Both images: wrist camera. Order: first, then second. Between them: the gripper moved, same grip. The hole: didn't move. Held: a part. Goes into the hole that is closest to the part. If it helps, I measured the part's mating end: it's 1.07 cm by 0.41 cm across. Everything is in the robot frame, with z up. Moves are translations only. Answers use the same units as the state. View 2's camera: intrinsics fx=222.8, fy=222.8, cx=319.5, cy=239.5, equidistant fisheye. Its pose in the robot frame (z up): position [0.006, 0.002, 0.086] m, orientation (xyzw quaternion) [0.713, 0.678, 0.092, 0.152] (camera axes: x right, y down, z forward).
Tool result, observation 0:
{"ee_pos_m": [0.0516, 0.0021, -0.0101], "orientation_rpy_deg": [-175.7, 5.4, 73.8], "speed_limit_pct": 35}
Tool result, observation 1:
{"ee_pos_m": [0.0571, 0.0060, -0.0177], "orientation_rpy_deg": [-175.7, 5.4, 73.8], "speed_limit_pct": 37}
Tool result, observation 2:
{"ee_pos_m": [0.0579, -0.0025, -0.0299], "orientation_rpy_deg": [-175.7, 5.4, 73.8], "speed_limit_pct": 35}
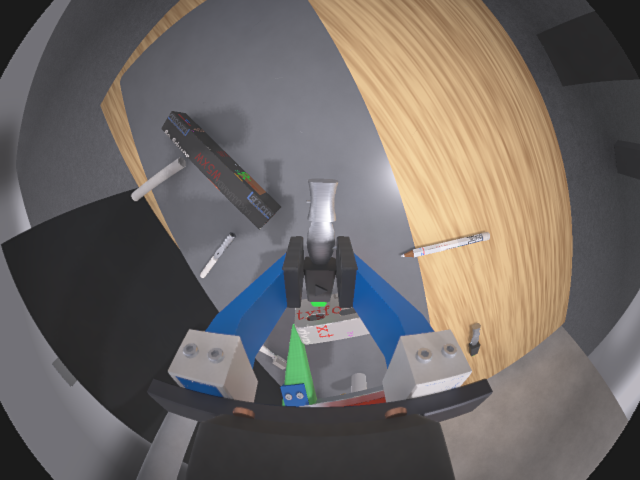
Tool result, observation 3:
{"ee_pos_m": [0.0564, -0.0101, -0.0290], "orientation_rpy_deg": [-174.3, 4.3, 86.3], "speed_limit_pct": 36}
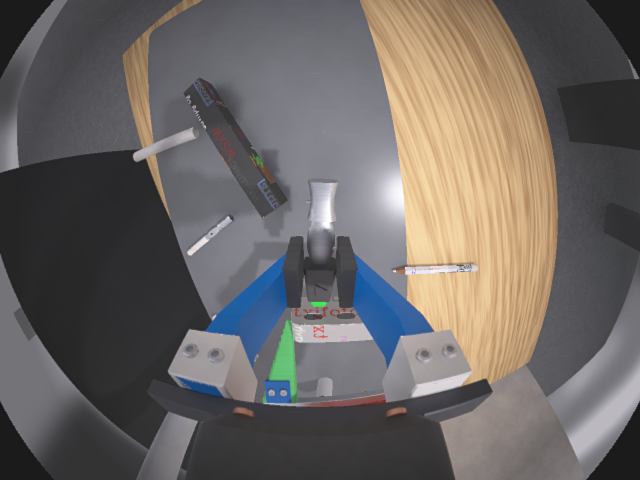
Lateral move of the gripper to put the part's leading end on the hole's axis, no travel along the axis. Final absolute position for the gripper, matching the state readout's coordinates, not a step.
[0.0566, -0.0129, -0.0243]
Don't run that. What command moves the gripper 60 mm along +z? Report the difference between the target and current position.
[0.0000, 0.0000, 0.0600]
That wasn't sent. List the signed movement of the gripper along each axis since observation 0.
[0.0048, -0.0122, -0.0189]
